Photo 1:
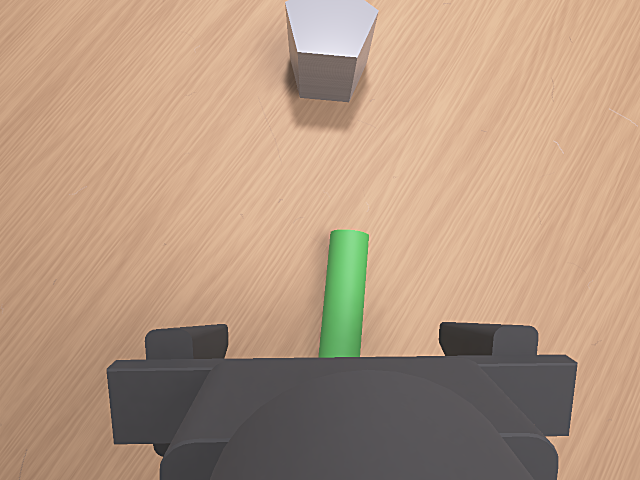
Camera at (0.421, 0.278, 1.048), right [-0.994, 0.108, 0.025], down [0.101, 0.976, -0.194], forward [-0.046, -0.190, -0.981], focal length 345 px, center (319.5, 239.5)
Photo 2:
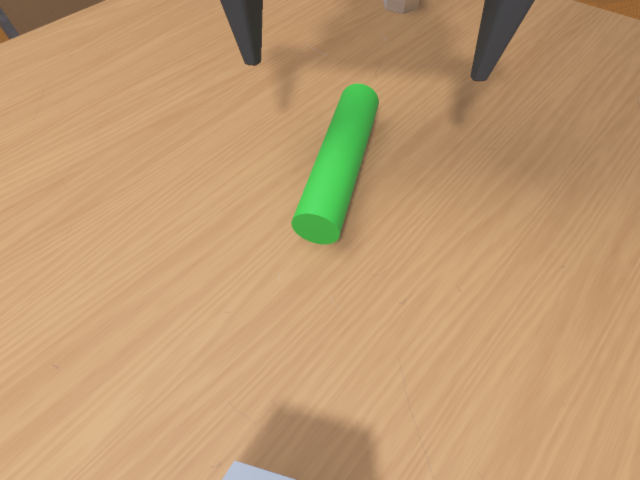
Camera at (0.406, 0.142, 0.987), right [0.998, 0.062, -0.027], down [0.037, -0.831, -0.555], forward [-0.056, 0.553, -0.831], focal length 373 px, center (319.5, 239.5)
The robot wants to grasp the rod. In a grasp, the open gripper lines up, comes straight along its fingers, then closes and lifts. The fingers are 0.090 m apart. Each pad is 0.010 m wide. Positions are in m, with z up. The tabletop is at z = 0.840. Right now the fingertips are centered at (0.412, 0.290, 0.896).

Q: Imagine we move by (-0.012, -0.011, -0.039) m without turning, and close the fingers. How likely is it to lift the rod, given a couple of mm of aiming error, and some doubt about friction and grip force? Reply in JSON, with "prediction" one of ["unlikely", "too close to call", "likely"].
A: {"prediction": "too close to call"}

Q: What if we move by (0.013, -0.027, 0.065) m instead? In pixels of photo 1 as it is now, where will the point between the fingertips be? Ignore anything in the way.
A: (287, 249)

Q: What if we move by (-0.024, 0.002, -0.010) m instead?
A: (385, 330)
